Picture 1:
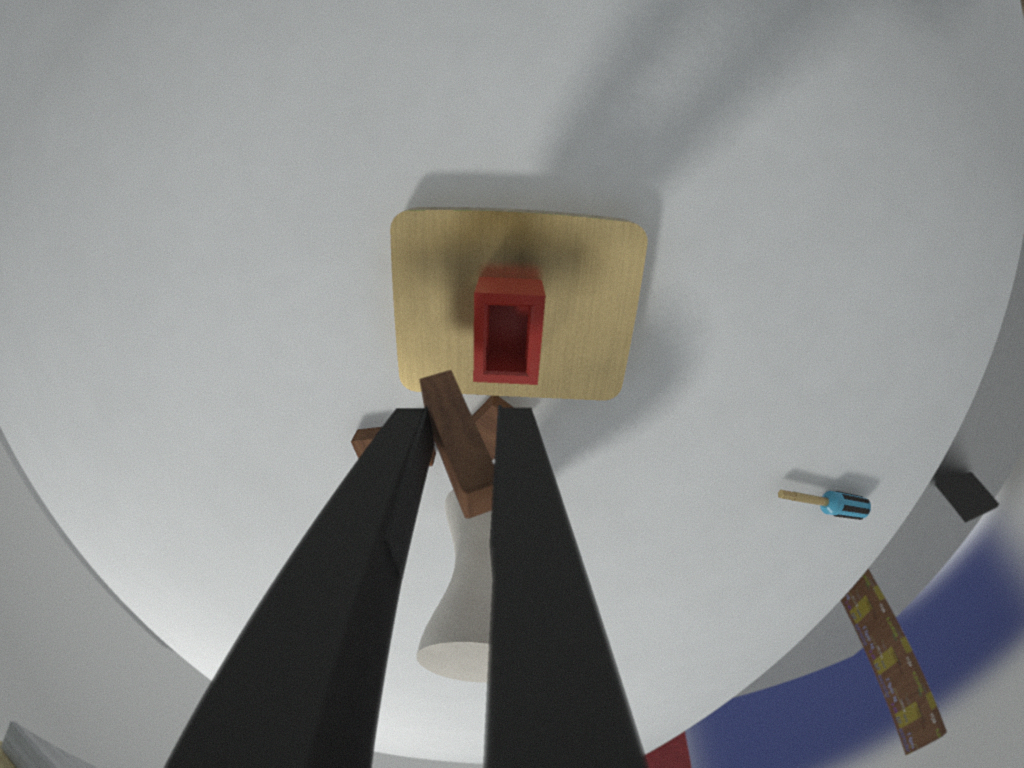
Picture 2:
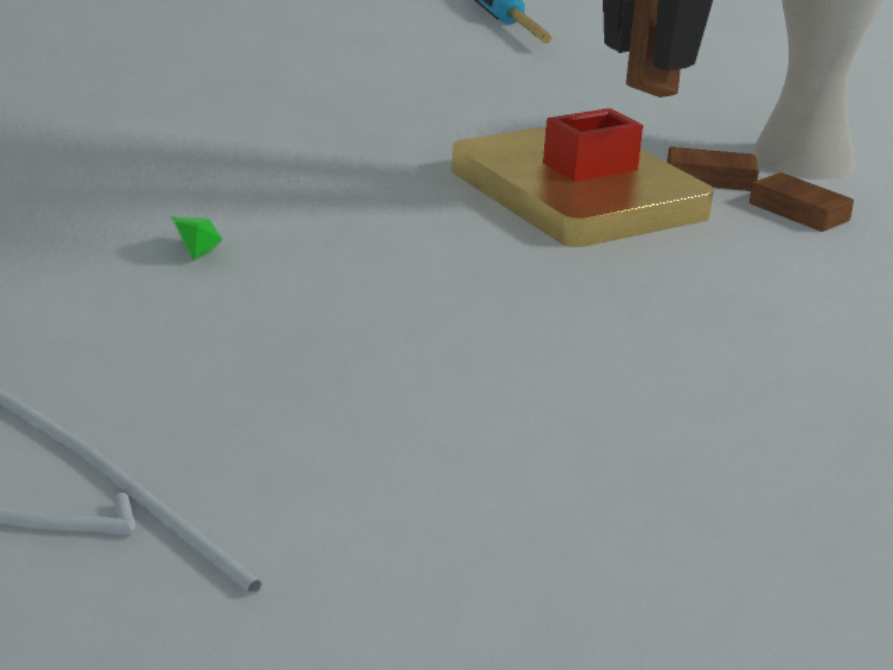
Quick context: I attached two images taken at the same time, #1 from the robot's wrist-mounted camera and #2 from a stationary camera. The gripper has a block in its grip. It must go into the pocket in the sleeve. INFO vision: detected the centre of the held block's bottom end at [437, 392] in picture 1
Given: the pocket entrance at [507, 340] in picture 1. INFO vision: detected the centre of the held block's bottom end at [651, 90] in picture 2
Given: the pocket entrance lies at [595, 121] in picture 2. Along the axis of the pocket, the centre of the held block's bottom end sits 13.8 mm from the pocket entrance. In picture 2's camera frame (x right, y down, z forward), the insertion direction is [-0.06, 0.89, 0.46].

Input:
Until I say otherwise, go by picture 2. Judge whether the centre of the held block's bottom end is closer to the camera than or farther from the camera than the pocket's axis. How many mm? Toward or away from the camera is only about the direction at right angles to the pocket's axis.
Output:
7 mm closer
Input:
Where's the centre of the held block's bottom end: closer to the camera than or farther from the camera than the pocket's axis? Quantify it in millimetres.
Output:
7 mm closer
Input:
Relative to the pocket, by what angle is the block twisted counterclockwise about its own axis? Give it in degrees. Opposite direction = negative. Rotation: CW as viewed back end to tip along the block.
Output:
4
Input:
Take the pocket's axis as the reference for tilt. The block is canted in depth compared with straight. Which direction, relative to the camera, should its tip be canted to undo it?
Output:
Away from the camera
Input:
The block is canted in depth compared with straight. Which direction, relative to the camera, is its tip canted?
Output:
Toward the camera
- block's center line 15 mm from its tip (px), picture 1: [458, 445]
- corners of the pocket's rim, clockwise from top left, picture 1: [487, 305], [531, 307], [526, 373], [485, 371]
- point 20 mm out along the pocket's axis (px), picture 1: [506, 379]
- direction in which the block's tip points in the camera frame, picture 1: [-0.40, -0.74, 0.54]
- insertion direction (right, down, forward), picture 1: [0.01, -0.51, 0.86]
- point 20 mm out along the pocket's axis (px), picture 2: [601, 58]
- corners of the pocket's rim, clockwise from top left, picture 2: [561, 119], [608, 112], [628, 122], [581, 130]
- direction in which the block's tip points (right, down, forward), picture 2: [-0.12, 0.99, -0.10]
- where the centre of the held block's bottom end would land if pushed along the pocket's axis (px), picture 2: [646, 134]
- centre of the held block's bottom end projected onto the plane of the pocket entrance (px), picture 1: [445, 365]
